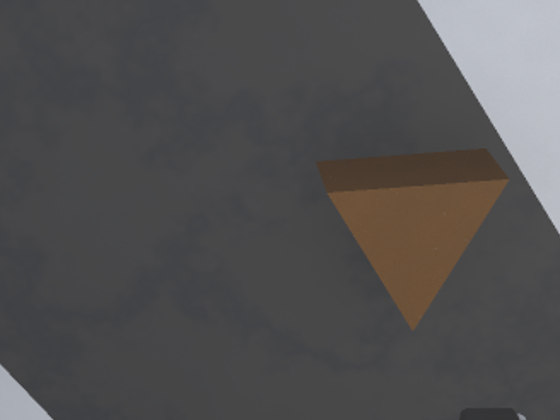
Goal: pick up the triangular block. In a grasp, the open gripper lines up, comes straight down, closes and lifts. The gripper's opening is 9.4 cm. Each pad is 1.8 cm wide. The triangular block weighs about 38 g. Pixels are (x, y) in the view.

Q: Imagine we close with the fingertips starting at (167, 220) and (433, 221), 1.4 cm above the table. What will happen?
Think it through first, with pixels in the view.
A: Way in: a finger hits the triangular block at (468, 212).
Answer: A finger hits the triangular block on the way in.
